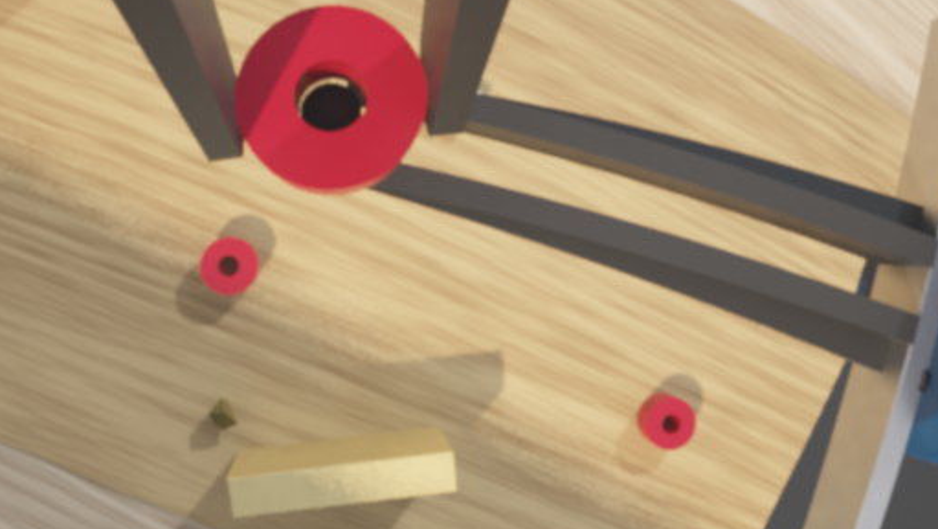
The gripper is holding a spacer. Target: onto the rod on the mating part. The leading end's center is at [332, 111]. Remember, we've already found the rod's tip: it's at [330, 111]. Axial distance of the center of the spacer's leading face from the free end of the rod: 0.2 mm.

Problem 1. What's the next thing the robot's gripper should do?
It's lined up and straight, so guide it straight on.
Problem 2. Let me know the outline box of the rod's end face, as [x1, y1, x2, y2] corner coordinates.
[300, 82, 361, 141]
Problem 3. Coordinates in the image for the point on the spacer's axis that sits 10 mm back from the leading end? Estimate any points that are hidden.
[331, 102]
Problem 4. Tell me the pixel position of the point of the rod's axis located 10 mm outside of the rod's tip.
[329, 103]
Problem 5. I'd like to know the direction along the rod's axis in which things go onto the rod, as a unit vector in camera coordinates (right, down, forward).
[-0.10, -0.27, 0.96]
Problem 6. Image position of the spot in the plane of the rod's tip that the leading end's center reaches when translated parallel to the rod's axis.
[332, 111]
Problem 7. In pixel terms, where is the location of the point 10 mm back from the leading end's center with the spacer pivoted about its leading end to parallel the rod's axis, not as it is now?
[331, 102]
